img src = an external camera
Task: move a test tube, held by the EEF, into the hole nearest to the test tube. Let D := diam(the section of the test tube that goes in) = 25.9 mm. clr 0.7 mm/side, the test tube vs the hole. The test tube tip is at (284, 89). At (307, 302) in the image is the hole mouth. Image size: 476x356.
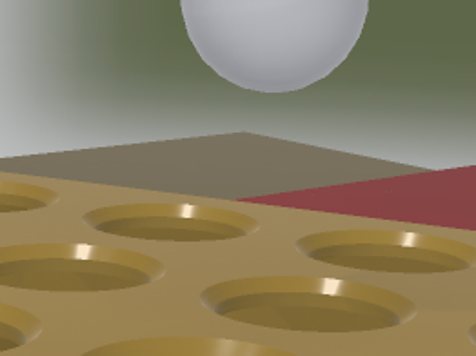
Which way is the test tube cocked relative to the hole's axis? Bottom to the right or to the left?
right
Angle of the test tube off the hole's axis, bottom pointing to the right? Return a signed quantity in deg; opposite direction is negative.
10
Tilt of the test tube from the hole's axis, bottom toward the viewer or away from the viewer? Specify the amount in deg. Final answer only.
0°
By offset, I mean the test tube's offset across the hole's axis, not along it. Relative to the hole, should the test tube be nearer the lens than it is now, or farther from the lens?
Nearer
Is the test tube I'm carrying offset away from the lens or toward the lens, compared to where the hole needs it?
It's offset away from the lens.
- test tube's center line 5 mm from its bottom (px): (280, 53)
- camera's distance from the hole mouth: 23.5 cm
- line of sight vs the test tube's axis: 83°
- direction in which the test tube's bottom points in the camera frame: [0.14, 0.94, 0.31]
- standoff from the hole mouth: 30 mm
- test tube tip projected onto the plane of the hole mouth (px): (271, 294)
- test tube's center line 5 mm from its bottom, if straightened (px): (287, 53)
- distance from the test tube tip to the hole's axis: 6 mm
